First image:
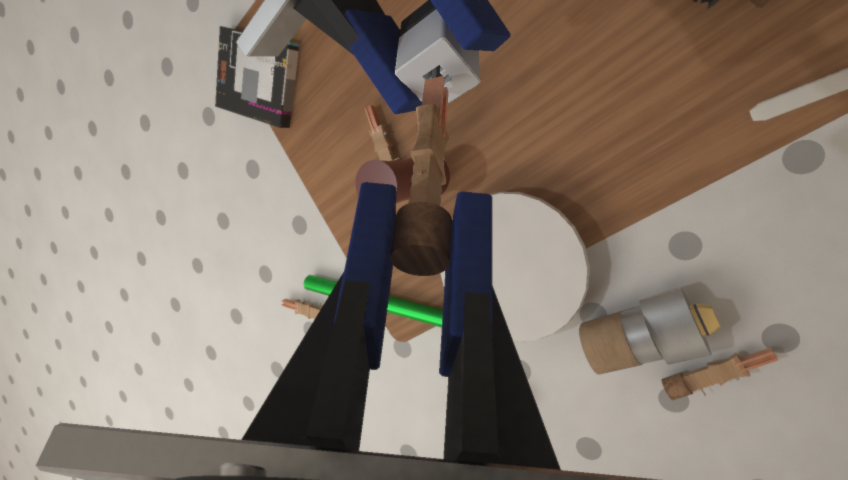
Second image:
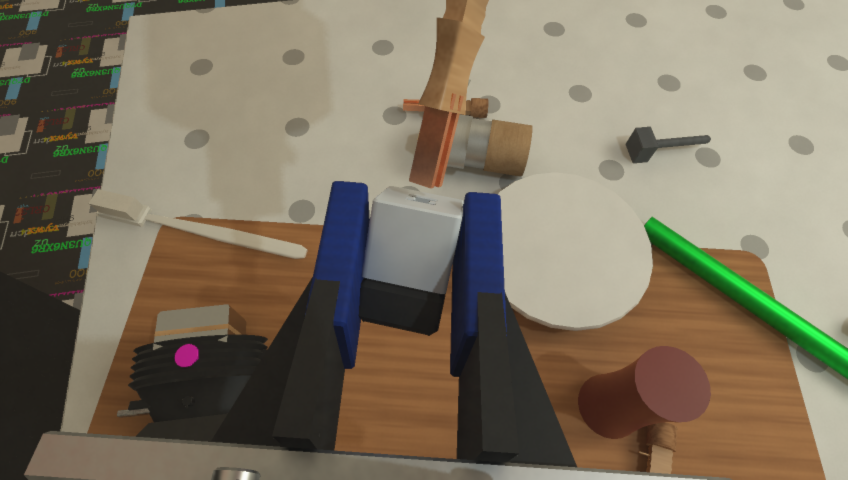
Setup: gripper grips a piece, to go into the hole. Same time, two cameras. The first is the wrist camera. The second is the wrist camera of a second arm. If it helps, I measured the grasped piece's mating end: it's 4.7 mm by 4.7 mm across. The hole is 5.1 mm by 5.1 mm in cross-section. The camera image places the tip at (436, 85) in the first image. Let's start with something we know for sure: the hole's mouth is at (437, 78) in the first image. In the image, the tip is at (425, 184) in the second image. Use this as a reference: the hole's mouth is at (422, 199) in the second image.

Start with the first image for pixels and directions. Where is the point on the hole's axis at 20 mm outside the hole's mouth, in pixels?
(435, 133)
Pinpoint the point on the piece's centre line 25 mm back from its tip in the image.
(429, 161)
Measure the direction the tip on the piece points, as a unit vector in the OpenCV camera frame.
[0.08, -0.84, 0.54]
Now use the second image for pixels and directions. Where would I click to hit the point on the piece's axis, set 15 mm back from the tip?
(444, 101)
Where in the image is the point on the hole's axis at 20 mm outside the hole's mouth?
(442, 87)
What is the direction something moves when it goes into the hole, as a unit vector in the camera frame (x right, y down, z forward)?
[-0.18, 0.94, 0.29]
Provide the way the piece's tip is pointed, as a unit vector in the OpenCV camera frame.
[-0.23, 0.93, 0.29]
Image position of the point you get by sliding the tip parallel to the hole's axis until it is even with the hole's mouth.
(422, 199)
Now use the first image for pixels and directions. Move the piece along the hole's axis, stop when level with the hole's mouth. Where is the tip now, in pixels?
(437, 77)
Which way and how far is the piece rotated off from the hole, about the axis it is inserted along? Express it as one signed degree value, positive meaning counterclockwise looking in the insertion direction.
-21°
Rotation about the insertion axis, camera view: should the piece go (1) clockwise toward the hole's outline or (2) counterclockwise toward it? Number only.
2
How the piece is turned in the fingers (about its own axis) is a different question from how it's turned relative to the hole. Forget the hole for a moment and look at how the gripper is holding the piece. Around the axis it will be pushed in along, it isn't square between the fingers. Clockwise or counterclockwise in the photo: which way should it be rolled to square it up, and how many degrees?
clockwise, 22 degrees
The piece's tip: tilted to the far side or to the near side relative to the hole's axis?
near side
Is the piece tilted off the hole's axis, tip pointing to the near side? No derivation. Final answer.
yes
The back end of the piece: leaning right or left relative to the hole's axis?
left
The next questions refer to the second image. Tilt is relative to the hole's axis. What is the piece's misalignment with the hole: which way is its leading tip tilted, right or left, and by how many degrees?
Left, 3 degrees
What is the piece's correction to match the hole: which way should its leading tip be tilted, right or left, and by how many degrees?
Right, 3 degrees
